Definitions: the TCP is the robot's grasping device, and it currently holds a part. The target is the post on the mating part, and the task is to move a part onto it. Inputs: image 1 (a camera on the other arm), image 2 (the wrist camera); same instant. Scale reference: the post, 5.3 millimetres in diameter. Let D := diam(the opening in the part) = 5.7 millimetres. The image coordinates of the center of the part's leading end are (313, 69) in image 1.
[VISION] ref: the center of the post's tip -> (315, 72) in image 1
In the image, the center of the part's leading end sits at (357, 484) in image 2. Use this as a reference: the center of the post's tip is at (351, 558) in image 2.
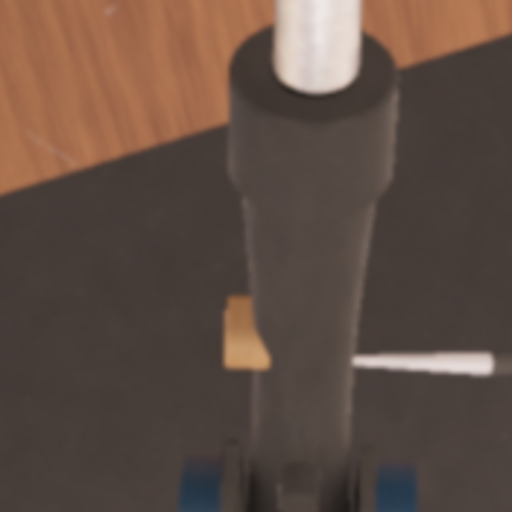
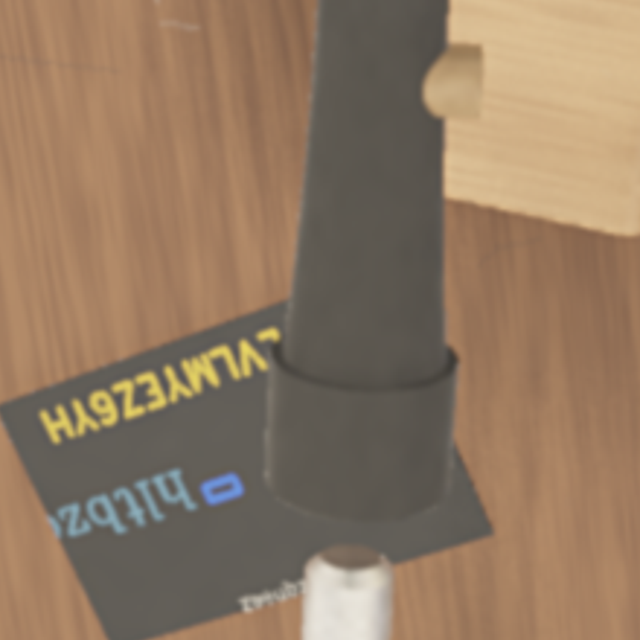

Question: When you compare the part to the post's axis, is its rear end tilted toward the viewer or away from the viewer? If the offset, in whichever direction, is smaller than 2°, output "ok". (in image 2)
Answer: ok
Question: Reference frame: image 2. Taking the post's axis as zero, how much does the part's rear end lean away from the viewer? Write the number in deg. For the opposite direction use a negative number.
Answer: -1
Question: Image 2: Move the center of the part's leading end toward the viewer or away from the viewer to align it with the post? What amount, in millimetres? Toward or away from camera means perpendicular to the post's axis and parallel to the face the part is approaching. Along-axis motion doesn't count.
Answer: toward, 3.9 mm
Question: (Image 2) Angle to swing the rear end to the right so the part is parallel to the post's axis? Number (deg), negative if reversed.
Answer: 0
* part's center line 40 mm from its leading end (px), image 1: (300, 465)
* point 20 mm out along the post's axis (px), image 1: (306, 290)
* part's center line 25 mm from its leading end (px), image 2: (379, 78)
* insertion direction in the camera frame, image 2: [-0.08, 0.91, 0.41]
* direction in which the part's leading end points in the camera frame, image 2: [-0.07, 0.90, 0.43]
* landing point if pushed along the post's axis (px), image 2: (355, 530)
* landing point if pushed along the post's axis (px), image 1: (315, 32)
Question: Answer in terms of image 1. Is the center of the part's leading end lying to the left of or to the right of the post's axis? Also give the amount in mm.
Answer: left, 0.1 mm
